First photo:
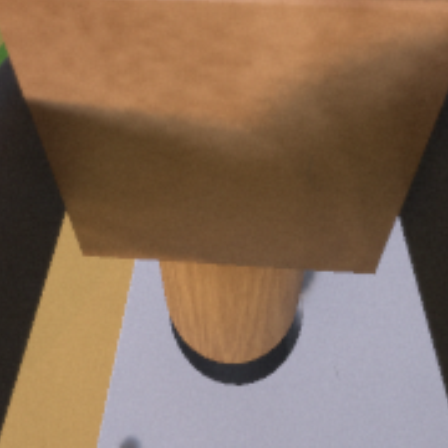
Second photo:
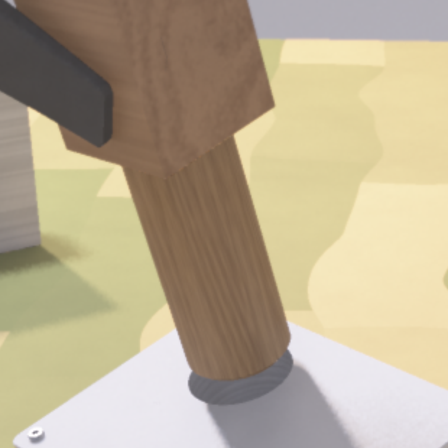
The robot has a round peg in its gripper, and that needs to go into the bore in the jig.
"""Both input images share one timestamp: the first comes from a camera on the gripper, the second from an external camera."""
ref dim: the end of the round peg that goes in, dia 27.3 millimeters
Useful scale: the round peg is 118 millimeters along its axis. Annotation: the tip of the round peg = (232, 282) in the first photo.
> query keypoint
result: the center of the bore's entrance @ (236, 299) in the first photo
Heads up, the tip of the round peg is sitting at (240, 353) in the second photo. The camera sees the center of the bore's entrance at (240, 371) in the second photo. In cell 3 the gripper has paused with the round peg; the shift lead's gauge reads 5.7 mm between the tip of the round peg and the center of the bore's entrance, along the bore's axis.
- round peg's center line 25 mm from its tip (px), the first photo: (233, 234)
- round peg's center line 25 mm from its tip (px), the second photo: (215, 271)
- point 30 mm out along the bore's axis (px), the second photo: (210, 275)
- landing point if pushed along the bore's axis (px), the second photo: (246, 371)
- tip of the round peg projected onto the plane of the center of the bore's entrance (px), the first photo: (232, 292)

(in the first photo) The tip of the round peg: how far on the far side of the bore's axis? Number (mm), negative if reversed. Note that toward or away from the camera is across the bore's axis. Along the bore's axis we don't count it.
1.3

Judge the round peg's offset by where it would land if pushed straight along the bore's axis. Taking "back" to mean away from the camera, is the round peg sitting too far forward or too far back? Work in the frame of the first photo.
too far back

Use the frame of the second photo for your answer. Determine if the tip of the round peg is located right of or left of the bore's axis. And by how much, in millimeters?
1.5 mm right
